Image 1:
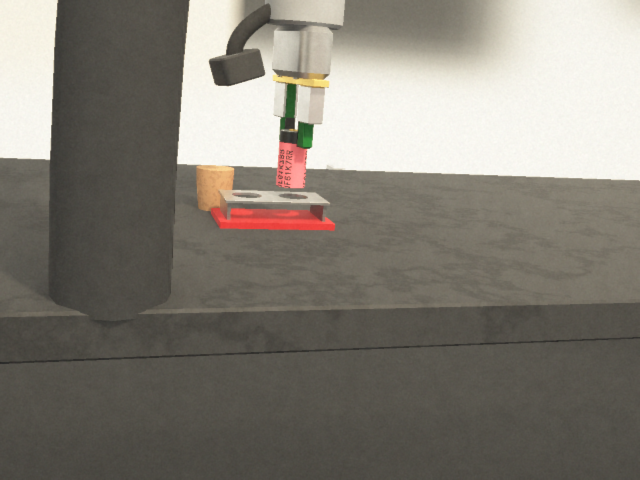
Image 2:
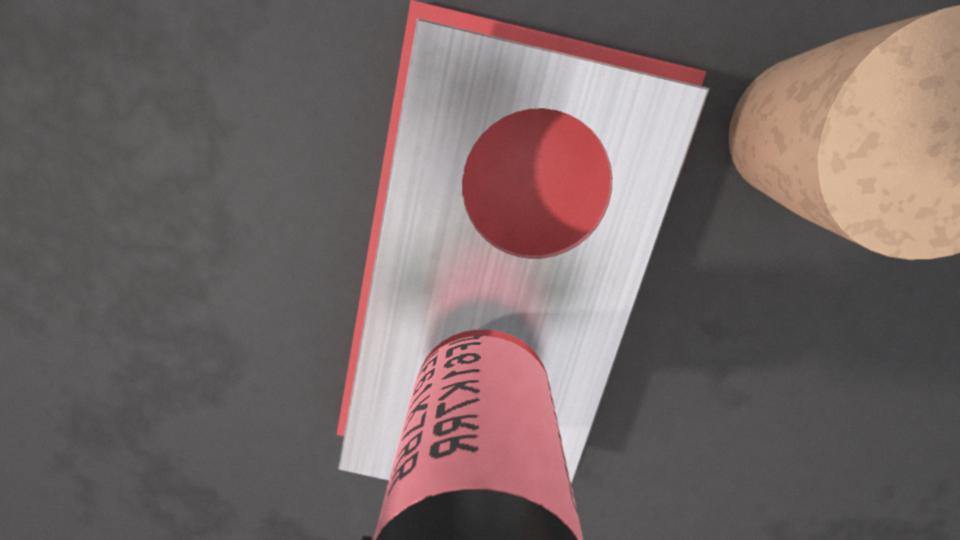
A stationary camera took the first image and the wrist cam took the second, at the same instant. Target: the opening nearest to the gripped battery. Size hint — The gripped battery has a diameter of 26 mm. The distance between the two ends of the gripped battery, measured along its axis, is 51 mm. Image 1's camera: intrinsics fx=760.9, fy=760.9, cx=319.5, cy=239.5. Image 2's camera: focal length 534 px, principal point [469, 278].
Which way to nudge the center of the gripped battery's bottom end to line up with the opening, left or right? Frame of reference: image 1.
Right
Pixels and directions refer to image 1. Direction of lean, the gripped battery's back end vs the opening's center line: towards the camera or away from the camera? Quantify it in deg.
0.7° away
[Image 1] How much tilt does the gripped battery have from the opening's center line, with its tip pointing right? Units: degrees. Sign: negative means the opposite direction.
-0.3
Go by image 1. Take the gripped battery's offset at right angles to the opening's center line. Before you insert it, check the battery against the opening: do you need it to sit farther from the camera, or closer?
Farther
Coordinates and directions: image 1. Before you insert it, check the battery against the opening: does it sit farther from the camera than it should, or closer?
Closer
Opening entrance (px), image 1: [293, 196]
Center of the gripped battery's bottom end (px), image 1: [290, 186]
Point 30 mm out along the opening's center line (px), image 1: [295, 163]
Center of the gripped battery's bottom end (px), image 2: [481, 398]
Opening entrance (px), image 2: [482, 389]
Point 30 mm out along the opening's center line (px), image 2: [479, 489]
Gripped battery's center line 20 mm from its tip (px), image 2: [480, 468]
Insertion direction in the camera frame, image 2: [0.04, -0.31, 0.95]
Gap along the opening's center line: 9.7 mm
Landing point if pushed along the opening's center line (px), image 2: [482, 373]
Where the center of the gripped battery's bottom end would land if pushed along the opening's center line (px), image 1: [289, 196]
